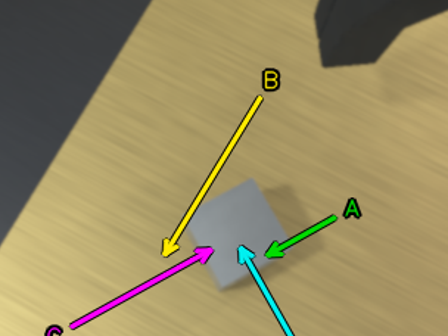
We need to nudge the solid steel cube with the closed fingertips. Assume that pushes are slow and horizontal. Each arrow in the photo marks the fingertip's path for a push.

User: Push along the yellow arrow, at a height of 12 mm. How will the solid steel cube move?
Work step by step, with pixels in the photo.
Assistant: The push goes from [260, 98] to [165, 253].
In the photo, it goes mostly down.
The center of mass is at [235, 237].
The push's line passes left of the center of mass.
Pushing down, left of the center of mass, turns it counterclockwise.
Answer: It slides, and turns counterclockwise by about 25° (seen from above).
